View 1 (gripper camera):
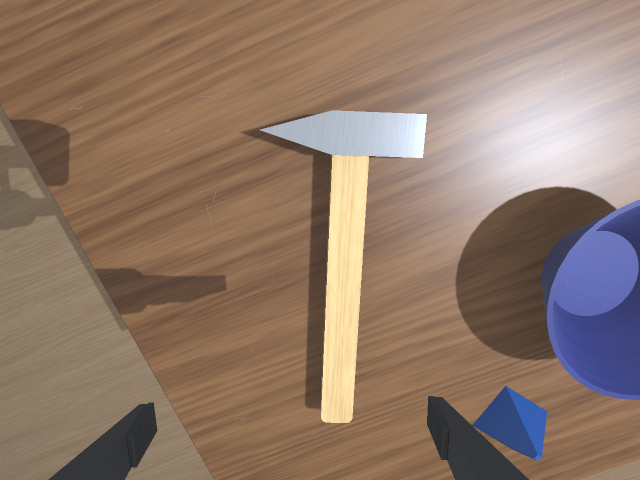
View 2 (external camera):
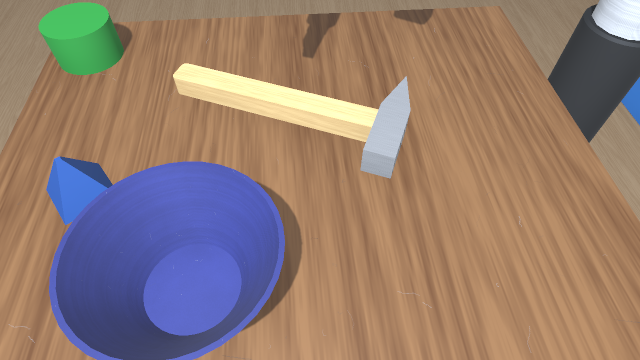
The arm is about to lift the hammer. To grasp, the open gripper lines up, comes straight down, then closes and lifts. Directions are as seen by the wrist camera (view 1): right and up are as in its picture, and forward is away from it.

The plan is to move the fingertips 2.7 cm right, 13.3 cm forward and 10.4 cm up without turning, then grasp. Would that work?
Yes

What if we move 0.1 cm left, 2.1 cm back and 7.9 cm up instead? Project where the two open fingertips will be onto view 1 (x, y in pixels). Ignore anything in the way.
[124, 178] and [444, 172]

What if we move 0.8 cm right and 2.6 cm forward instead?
[202, 387] and [429, 381]
